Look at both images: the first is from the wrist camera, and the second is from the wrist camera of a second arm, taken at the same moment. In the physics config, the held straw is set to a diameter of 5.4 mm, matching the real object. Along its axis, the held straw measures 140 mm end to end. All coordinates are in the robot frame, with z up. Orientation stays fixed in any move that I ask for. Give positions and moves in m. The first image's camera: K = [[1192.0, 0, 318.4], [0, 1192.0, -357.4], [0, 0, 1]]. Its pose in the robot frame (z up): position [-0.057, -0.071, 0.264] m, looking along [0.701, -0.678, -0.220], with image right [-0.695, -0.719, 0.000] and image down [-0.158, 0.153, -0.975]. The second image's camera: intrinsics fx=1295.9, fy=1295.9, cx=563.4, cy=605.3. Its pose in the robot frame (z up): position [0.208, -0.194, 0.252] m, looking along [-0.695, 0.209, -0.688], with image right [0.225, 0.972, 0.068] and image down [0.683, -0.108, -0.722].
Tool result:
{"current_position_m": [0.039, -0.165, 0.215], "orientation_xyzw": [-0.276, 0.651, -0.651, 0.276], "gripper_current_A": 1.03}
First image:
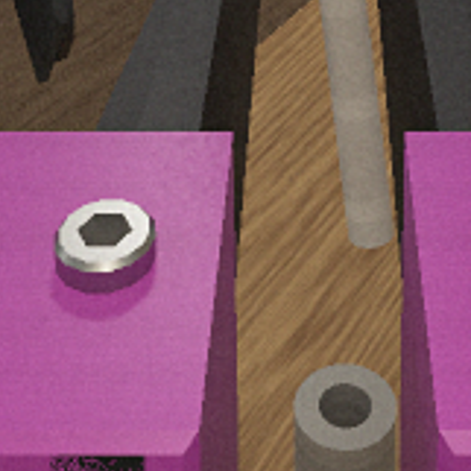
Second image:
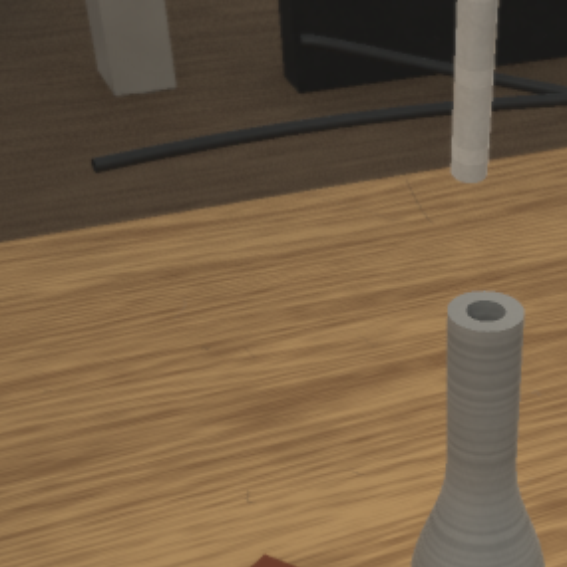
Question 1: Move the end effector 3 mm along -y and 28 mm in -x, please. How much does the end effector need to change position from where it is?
[-0.028, -0.003, 0.000]
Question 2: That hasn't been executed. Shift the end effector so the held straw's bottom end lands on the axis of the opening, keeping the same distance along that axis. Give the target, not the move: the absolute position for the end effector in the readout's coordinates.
[0.040, -0.162, 0.215]
